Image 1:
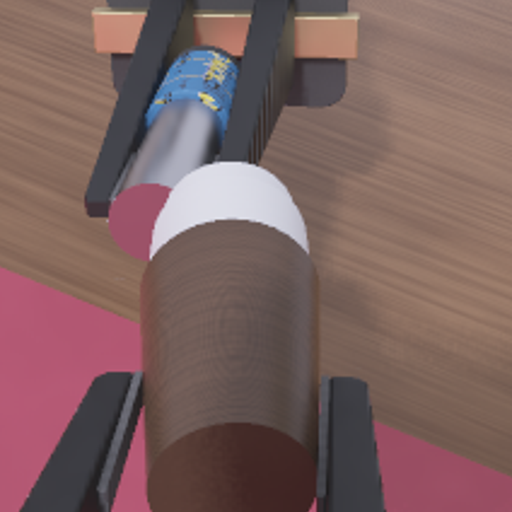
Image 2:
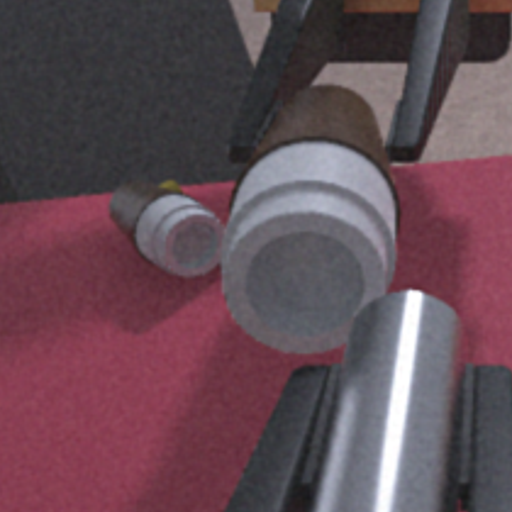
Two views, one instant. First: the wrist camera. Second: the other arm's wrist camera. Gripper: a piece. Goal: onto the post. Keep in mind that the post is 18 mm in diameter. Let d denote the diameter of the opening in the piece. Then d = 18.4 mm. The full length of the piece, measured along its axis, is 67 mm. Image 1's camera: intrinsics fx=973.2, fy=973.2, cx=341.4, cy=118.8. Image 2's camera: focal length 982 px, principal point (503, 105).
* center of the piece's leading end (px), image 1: (229, 218)
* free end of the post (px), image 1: (152, 223)
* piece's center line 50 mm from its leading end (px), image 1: (232, 396)
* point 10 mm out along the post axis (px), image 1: (143, 248)
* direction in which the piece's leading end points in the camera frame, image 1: [-0.11, -0.43, 0.90]
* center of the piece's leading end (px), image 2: (305, 285)
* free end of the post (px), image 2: (408, 342)
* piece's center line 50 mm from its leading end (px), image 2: (323, 162)
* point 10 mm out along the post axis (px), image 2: (413, 304)
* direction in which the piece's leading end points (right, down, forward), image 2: [0.12, 0.33, -0.94]
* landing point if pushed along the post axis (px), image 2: (296, 312)
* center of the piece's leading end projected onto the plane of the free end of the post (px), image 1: (233, 201)

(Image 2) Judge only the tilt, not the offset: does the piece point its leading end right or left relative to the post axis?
right

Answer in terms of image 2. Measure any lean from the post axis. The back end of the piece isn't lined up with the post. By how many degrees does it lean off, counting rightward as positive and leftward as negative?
-6°

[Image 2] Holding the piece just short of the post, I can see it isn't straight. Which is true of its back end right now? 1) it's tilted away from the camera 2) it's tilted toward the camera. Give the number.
1

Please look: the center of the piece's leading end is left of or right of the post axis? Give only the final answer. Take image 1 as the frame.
right

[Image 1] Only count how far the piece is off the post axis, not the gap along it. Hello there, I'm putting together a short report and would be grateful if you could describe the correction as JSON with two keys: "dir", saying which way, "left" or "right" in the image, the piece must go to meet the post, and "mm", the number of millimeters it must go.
{"dir": "left", "mm": 14}
